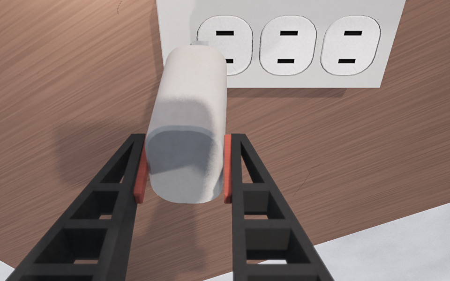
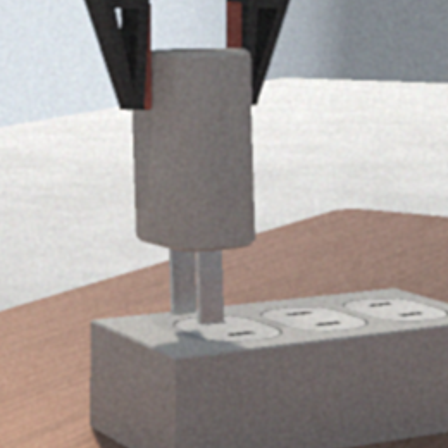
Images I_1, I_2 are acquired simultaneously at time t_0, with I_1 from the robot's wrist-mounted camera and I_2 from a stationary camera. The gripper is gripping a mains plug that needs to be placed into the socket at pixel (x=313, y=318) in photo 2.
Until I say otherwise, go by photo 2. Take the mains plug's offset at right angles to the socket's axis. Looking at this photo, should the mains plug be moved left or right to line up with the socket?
It should be moved right.
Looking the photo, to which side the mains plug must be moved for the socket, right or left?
Right
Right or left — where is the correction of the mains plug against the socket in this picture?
Right
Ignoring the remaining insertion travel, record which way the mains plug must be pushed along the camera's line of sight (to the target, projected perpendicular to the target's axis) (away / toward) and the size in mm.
Away, 20.1 mm
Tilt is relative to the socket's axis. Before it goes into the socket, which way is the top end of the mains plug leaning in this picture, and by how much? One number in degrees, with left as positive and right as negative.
2°
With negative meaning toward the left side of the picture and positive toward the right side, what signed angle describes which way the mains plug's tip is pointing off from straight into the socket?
+2°
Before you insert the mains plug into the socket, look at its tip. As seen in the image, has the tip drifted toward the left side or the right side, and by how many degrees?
The right side, 2 degrees
